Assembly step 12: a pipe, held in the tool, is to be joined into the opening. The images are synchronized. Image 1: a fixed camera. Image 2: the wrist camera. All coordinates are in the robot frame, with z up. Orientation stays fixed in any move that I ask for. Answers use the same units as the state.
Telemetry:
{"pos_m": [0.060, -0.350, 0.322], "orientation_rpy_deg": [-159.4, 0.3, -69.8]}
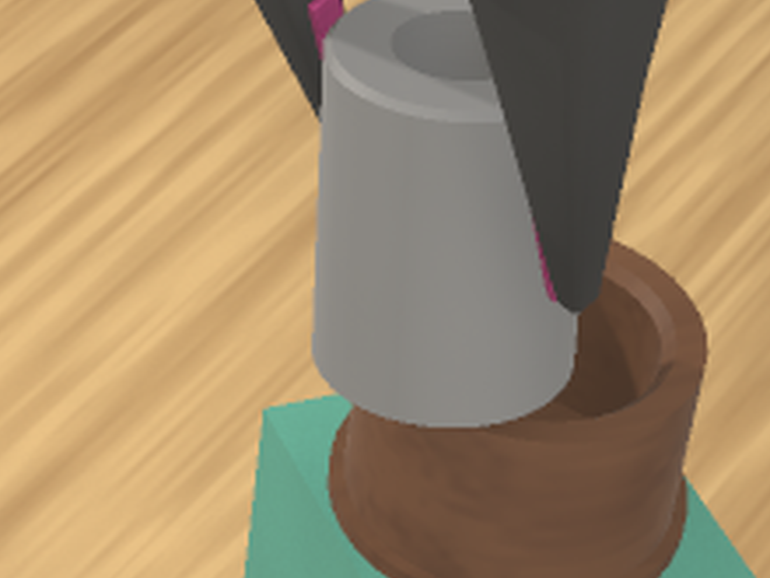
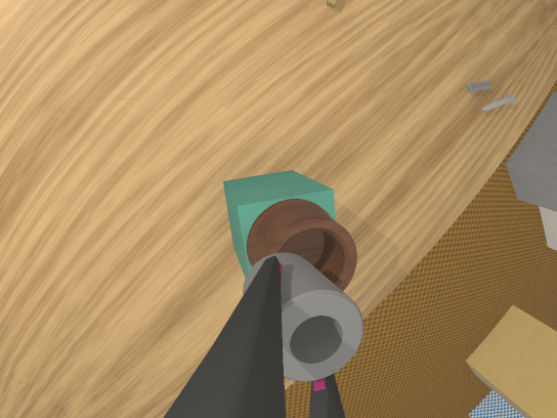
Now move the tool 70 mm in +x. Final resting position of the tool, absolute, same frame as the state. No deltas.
[0.130, -0.350, 0.322]
